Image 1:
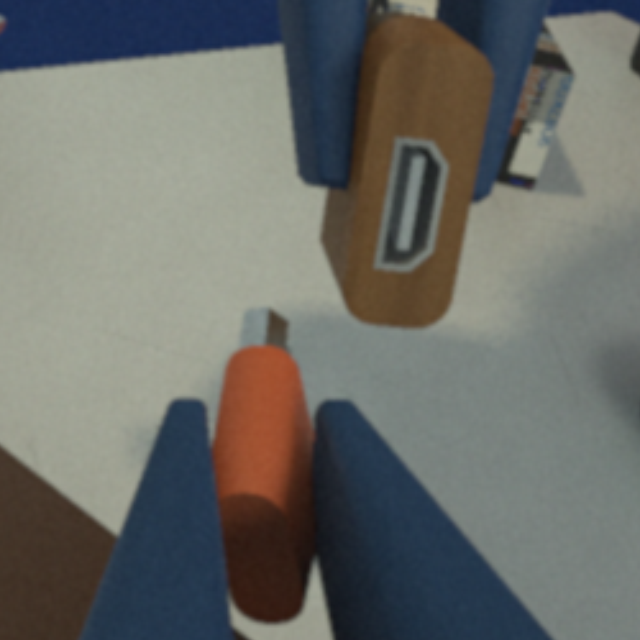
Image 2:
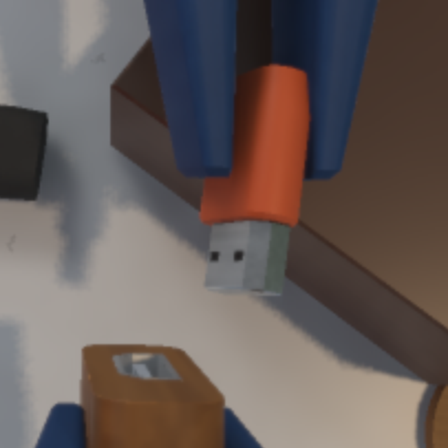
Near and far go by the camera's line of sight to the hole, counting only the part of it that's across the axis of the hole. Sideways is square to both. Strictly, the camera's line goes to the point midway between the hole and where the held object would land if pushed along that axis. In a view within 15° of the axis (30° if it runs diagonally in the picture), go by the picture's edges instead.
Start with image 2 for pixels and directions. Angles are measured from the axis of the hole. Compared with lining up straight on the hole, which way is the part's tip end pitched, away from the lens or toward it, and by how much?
Toward the lens, 10°

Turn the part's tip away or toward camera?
away

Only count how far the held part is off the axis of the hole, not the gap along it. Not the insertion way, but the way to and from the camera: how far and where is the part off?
19.1 mm too far from the camera

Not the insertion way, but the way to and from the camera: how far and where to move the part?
19.1 mm closer to the camera

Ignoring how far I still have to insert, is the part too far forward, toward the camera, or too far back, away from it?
It's too far back.

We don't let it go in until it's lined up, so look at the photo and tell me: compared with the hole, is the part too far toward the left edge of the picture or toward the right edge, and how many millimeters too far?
Toward the right edge, 11.1 mm

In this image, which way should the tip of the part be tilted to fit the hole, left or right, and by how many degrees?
Right, 7 degrees
